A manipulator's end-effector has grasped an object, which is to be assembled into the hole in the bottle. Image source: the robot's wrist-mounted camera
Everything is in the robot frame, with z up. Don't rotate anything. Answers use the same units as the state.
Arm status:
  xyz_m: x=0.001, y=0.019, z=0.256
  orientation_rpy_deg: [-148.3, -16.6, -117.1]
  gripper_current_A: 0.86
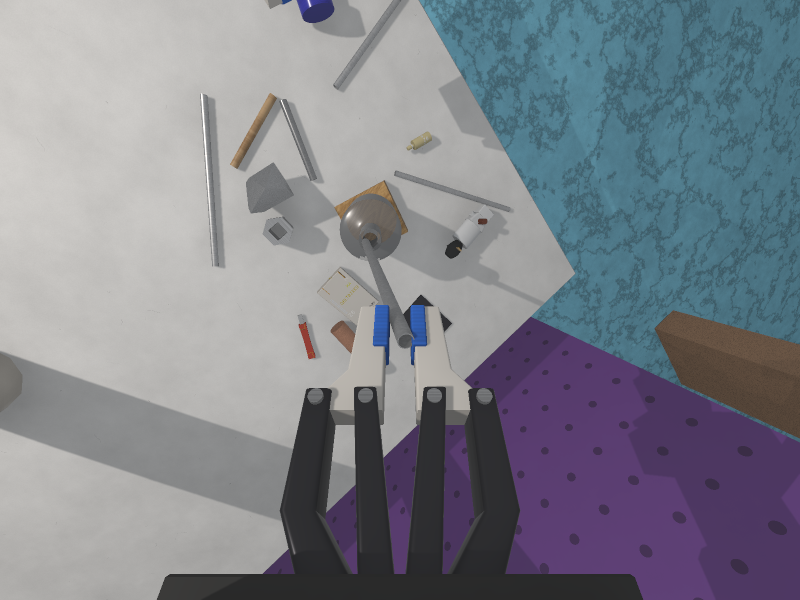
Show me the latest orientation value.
[-148.3, -16.6, -117.1]
